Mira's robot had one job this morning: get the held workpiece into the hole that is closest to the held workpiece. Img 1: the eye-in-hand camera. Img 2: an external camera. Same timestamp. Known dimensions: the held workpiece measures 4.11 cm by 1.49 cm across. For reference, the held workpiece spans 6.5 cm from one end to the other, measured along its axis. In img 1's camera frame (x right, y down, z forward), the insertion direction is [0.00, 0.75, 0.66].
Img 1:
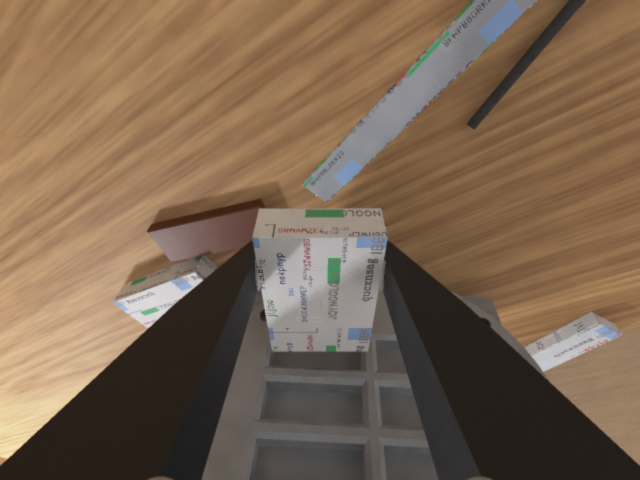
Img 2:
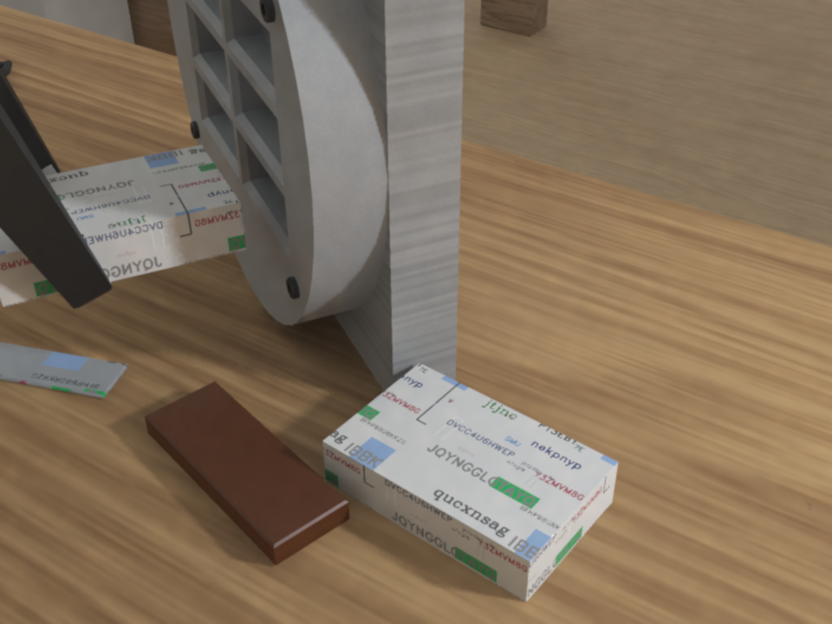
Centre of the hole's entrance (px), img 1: [315, 349]
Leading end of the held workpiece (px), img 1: [320, 336]
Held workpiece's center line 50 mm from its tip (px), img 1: [319, 255]
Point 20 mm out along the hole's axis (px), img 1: [315, 324]
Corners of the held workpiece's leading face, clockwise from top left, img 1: [275, 322], [364, 322], [367, 351], [272, 351]
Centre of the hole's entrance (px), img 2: [262, 190]
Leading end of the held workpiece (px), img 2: [223, 195]
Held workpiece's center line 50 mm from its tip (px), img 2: [45, 233]
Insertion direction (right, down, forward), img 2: [0.91, -0.25, 0.33]
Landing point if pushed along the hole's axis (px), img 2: [260, 187]
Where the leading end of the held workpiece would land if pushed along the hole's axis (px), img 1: [320, 349]
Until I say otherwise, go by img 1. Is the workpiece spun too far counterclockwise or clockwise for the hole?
Counterclockwise
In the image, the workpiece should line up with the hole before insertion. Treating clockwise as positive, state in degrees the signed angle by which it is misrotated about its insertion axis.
-3°
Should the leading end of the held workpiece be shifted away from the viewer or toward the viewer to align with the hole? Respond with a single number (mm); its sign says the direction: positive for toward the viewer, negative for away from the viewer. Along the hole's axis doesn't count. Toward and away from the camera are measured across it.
-0.1
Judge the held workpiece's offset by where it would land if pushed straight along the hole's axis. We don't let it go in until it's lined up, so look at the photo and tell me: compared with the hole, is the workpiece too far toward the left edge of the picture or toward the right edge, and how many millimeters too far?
Toward the right edge, 1.9 mm
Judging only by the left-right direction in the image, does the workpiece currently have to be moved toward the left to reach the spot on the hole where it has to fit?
Yes
